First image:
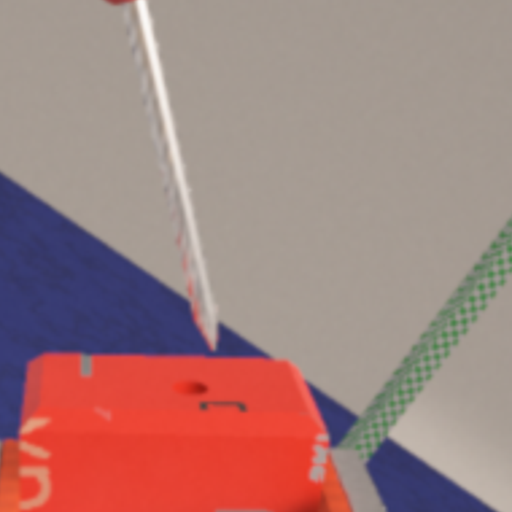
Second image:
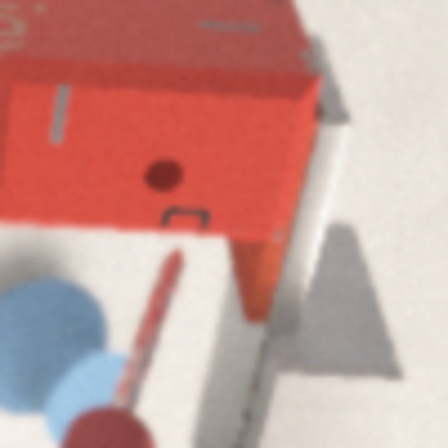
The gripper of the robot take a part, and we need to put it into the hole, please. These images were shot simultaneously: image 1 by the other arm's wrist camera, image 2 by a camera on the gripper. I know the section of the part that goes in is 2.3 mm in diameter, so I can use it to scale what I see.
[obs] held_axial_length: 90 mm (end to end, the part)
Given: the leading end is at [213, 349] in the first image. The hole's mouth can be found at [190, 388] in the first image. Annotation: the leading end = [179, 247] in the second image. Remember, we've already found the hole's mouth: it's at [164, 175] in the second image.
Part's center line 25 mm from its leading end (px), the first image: [154, 87]
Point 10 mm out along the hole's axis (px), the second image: [176, 231]
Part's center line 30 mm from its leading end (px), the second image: [119, 417]
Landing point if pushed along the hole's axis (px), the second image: [172, 214]
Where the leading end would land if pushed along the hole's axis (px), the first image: [209, 404]
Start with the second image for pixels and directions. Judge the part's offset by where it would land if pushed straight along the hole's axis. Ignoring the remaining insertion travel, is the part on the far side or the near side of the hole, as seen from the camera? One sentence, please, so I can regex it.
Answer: It is on the far side.
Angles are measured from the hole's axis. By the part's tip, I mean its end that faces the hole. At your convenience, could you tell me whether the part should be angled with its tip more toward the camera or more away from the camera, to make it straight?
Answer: Toward
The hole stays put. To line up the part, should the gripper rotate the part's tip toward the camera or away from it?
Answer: Rotate the tip 8° toward the camera.
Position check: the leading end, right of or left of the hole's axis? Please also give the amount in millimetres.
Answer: 0.0 mm
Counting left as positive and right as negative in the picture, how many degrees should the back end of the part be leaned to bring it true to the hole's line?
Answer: -15°
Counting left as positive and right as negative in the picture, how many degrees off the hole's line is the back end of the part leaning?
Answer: 15°
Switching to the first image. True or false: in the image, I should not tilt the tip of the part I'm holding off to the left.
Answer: False
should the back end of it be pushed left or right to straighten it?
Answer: right
